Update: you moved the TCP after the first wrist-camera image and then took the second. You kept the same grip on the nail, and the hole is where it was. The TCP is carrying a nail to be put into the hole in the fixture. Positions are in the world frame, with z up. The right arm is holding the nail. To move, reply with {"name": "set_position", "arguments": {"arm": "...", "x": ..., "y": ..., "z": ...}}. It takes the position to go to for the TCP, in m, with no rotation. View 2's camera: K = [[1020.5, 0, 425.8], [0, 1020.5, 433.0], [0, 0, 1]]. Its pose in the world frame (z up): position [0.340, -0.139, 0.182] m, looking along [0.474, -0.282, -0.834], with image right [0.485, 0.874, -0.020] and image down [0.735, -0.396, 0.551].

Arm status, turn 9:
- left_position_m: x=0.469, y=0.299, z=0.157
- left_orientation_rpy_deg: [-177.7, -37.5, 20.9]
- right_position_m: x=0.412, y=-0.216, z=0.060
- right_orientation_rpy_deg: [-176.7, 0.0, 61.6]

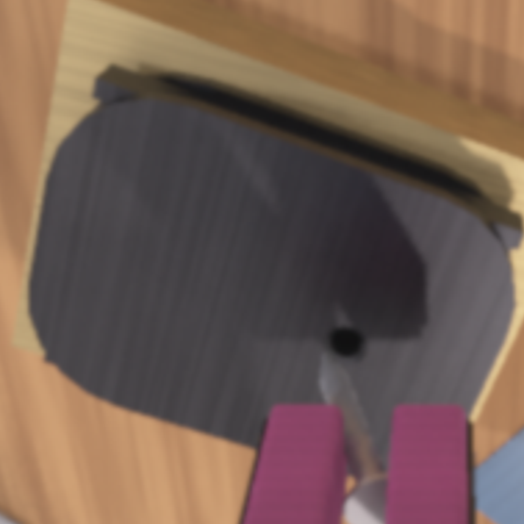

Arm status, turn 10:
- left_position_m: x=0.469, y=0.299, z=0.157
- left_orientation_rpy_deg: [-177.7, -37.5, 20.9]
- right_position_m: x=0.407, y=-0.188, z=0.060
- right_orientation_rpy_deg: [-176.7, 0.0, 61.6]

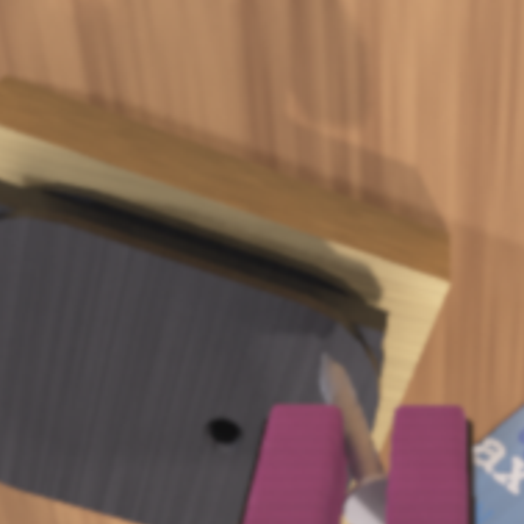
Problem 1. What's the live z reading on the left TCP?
0.157

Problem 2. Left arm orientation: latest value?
[-177.7, -37.5, 20.9]

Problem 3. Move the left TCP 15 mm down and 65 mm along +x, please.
{"name": "set_position", "arguments": {"arm": "left", "x": 0.534, "y": 0.299, "z": 0.142}}

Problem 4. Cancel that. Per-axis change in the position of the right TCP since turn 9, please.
x=-0.005, y=0.028, z=0.000
